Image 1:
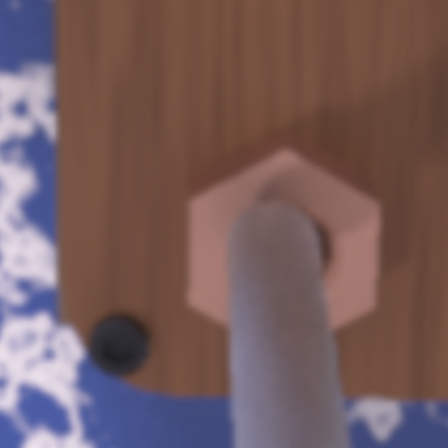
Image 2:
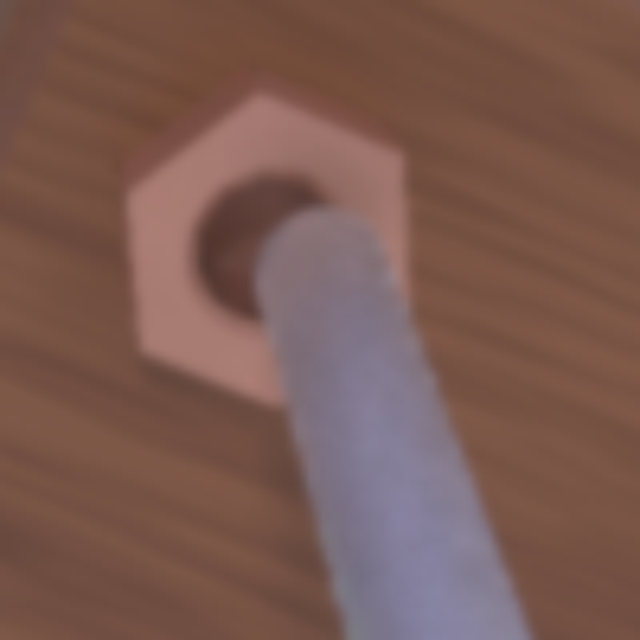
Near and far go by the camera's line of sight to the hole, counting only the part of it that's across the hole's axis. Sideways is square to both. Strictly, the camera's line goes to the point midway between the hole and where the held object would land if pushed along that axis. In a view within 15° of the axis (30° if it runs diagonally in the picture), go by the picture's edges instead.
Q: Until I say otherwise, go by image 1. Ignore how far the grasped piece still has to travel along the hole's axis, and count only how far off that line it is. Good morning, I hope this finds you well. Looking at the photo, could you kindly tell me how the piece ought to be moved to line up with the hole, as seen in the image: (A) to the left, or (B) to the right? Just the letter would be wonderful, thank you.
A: B
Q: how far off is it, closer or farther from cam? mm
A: closer, 2.6 mm
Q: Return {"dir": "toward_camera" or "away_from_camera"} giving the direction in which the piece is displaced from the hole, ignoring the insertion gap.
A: {"dir": "toward_camera"}
